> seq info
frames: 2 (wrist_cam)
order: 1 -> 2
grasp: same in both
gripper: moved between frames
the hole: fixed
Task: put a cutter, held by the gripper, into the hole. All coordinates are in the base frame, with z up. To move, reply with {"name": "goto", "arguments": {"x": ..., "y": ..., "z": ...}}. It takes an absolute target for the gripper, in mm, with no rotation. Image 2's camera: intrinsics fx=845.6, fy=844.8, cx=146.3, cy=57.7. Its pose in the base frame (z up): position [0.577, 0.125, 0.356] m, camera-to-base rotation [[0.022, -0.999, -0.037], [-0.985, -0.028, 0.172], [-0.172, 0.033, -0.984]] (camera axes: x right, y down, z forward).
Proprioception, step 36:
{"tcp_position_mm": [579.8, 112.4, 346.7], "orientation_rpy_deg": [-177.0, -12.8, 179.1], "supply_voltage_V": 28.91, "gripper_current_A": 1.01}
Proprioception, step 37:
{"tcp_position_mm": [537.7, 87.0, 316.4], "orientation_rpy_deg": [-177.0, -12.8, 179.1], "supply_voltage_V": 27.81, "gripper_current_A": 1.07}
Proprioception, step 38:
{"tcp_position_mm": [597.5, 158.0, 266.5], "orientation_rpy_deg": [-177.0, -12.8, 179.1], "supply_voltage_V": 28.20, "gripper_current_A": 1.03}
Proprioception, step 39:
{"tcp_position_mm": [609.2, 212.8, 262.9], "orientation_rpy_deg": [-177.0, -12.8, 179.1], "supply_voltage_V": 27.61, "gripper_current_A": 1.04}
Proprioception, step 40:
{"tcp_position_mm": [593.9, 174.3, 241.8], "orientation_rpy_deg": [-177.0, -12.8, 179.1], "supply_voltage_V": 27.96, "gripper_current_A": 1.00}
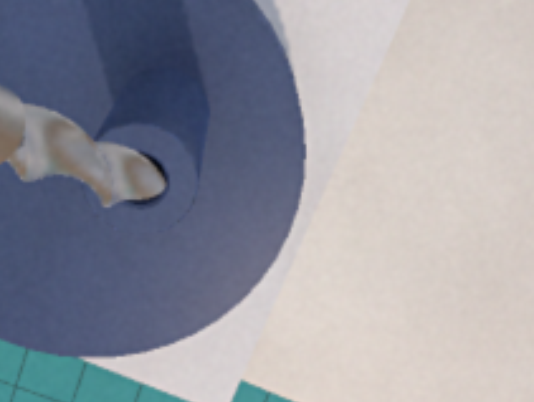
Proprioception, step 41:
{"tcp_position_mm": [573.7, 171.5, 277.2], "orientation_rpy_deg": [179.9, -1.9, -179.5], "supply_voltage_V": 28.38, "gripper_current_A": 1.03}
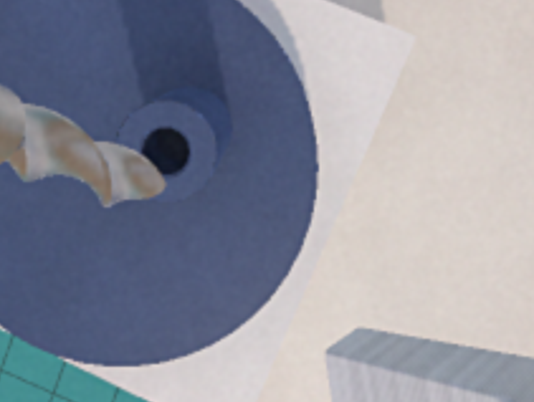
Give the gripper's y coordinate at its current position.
171.5

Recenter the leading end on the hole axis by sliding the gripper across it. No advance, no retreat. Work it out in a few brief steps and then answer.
Now at [573.7, 171.5, 277.2]
Move by [-0.1, 1.9, 0.0]
x: 573.7 - 0.1 = 573.6
y: 171.5 + 1.9 = 173.4
z: 277.2 + 0.0 = 277.2
Answer: {"name": "goto", "arguments": {"x": 573.6, "y": 173.4, "z": 277.2}}
